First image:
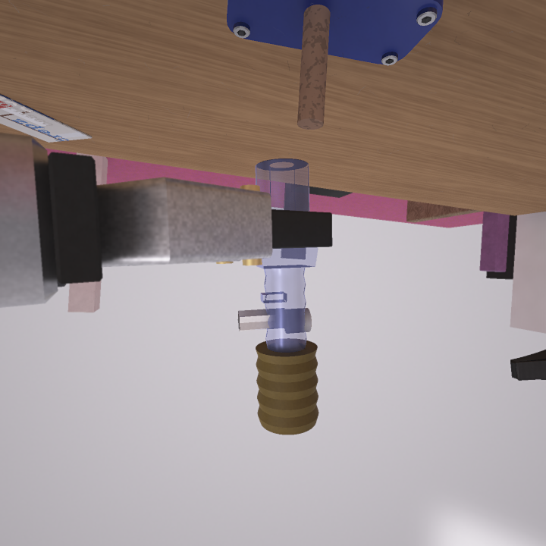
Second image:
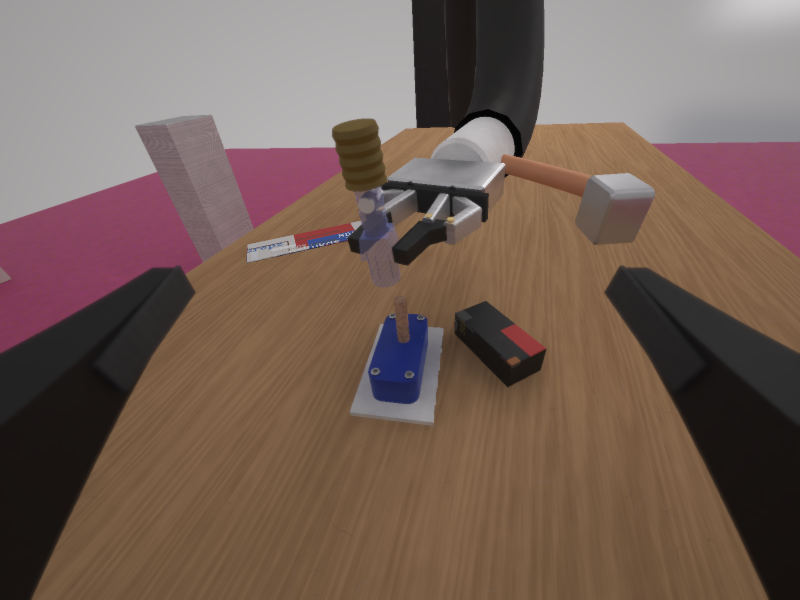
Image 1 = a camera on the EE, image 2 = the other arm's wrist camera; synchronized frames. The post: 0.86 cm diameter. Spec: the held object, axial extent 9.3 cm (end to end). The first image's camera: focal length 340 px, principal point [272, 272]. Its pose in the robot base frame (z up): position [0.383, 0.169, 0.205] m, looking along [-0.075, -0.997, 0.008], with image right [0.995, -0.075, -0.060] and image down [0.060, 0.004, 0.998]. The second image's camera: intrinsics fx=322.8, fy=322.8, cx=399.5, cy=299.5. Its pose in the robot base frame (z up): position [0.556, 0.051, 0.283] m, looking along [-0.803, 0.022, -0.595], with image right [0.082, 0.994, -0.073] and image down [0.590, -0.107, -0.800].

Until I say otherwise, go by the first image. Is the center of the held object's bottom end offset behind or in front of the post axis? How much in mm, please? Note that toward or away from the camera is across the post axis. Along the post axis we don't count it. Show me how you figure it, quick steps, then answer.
The first image: leading end at [281, 165], post at [310, 124]
The second image: leading end at [386, 278], post at [400, 299]
Let g be the gap along the axis, d the offset away from the first image's camera, and s the offset to the right in the first image
s ≈ -8.8 mm
In the first image it looks 13.4 mm out along the axis: 0.92 g + 0.4 d + 0.02 s = 13.4
In the second image it looks -7.6 mm across the axis (right is positive): -1.0 d = -7.6
Solving: g = 11.5 mm, d = 7.6 mm
Final answer: 7.6 mm behind
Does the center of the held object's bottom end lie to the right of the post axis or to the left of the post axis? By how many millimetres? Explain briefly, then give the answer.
Leading end at [281, 165], post at [310, 124]
Gap along the axis ≈ 11.5 mm
Pushed straight on, it lands at [283, 132]
Its miss has a component of 25.9 px to the left
Scale that way ≈ 2.94 px/mm
Offset = 25.9 / 2.94 = 8.8 mm
Final answer: 8.8 mm left
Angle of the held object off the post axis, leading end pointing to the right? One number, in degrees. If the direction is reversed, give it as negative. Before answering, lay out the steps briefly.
Leading end at [281, 165]
50 mm back along its center line: [285, 305]
If it were straight, that would be at [273, 306]
The difference has a component of 11.7 px to the right
At about 2.79 px/mm, that's 11.7 / 2.79 = 4.2 mm
Its tail end leans asin(4.2 / 50) = 5° that way, so its leading end points to the left
Final answer: -5
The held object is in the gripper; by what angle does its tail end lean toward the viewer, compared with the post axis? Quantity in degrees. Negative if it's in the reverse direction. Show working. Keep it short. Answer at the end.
If it were straight, the held object would be seen about 73° from end-on
It's seen about 77° from end-on
Its tail end leans 77 - 73 = 4° away from the viewer, so its leading end points toward the viewer
Final answer: -4
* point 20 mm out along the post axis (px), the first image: [306, 185]
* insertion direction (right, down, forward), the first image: [0.06, -1.00, -0.01]
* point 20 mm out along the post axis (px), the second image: [397, 273]
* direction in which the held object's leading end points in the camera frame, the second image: [0.14, 0.74, 0.66]
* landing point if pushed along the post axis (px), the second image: [388, 292]
